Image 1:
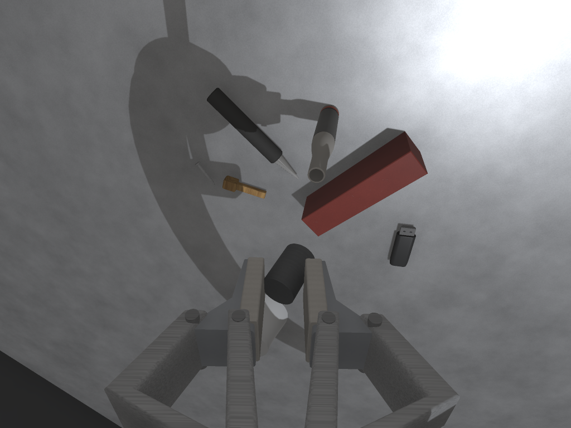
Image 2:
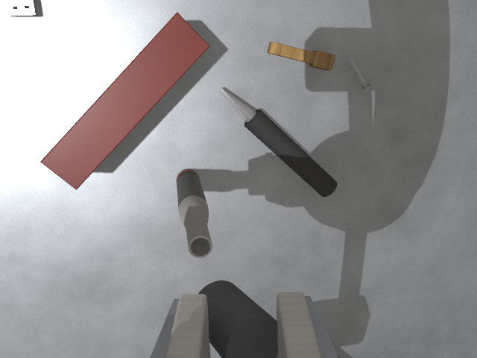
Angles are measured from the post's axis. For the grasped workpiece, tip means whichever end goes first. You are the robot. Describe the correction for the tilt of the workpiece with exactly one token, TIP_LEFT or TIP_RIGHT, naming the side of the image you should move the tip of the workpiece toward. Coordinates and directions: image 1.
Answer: TIP_LEFT
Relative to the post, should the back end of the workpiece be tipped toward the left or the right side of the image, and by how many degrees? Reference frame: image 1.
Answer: Toward the right side, 16 degrees
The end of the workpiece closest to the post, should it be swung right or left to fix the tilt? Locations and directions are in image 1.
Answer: It should be swung left.
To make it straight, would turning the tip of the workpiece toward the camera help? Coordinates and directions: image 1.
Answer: No
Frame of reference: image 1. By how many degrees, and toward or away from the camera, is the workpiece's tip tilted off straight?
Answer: 7 degrees, toward the camera.
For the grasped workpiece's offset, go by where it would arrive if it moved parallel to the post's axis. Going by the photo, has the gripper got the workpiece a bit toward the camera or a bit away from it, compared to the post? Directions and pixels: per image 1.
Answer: A bit away from the camera, 9 mm.
